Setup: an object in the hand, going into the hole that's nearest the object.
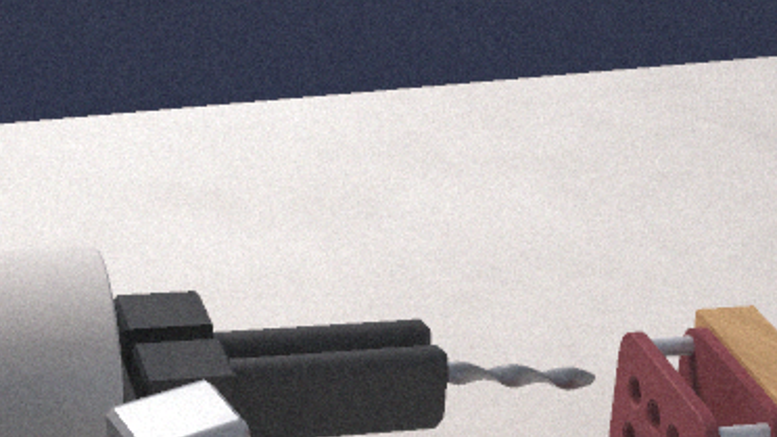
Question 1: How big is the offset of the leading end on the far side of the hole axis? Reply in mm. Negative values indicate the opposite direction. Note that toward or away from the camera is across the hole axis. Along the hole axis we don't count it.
1.8

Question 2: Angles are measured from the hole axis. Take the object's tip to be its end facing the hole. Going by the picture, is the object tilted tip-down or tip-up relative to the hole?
tip-down

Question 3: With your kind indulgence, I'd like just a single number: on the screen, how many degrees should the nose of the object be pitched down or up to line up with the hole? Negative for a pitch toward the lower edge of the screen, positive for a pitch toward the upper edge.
+7°

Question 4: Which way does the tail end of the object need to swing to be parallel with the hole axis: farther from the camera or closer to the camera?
farther

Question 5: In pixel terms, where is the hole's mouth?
(634, 392)

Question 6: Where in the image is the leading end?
(590, 379)

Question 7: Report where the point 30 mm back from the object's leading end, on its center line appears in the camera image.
(480, 374)

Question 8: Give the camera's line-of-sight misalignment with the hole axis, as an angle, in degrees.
68°

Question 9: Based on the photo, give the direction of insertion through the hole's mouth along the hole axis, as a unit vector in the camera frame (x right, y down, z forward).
[0.92, -0.03, 0.38]

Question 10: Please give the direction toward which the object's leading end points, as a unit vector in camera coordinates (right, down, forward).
[0.90, 0.09, 0.43]

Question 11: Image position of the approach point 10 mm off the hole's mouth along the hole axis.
(597, 395)

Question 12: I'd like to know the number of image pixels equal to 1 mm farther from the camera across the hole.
1.5

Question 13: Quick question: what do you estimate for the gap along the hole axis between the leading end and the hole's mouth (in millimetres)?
11.0 mm

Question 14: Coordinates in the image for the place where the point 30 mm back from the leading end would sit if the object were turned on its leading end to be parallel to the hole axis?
(477, 388)

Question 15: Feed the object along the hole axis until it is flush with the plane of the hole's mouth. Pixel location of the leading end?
(630, 376)
